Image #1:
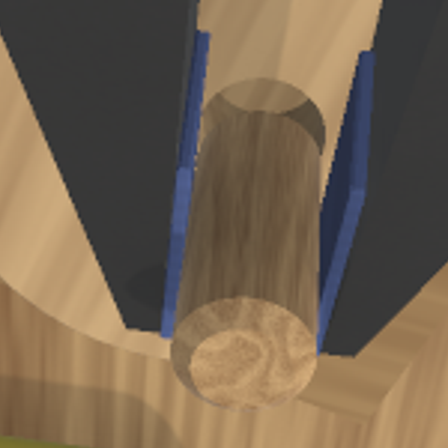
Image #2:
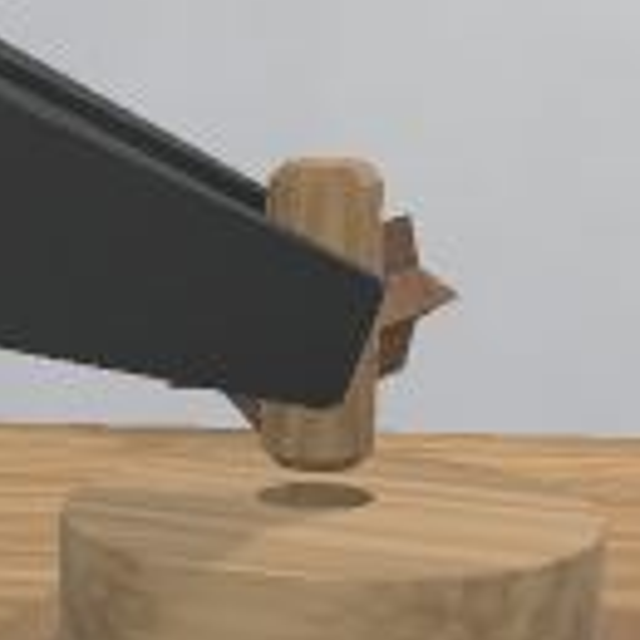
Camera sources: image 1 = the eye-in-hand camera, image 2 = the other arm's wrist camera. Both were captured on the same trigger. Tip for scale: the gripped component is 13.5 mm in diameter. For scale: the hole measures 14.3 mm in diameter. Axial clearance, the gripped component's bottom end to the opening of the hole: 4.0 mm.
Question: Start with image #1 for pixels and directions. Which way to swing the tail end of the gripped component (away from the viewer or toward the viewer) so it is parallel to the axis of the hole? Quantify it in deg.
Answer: 0 degrees
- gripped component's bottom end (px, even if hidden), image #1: (259, 156)
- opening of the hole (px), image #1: (260, 136)
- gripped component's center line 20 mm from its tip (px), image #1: (250, 264)
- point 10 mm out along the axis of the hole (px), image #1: (256, 186)
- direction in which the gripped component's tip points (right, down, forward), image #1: [0.10, -0.69, 0.71]
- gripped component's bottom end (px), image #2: (317, 463)
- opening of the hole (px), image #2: (315, 496)
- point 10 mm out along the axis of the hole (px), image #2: (317, 415)
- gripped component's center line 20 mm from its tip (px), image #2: (321, 299)
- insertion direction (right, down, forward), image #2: [0.00, 0.97, 0.23]
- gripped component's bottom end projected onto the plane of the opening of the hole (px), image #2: (316, 496)
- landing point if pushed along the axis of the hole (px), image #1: (260, 137)
